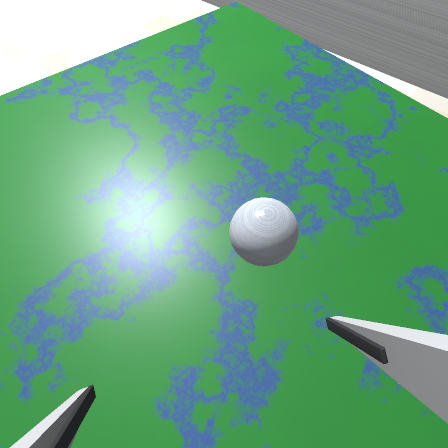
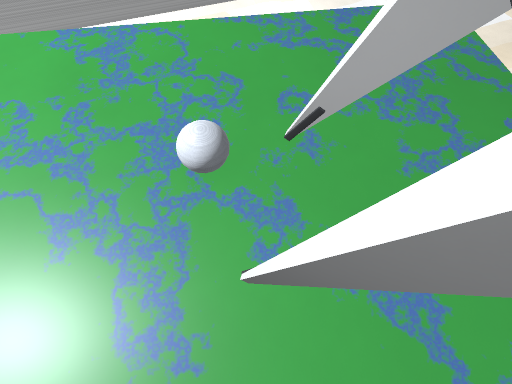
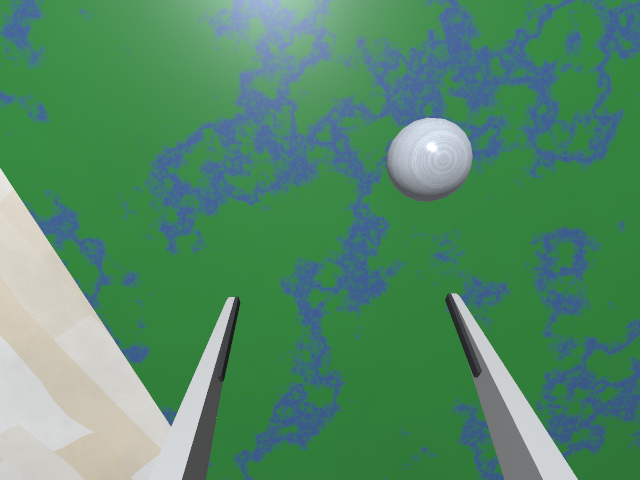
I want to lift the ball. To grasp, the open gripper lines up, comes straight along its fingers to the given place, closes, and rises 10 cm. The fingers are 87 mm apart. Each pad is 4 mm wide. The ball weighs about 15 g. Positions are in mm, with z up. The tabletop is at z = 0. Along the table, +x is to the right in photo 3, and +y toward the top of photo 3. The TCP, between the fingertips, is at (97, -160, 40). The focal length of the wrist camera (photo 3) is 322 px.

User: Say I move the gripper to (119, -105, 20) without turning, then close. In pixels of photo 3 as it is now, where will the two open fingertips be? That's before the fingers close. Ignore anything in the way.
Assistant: (293, 166) and (487, 164)

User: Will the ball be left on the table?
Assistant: No

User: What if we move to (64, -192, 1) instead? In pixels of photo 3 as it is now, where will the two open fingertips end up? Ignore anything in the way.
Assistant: (200, 325) and (356, 323)
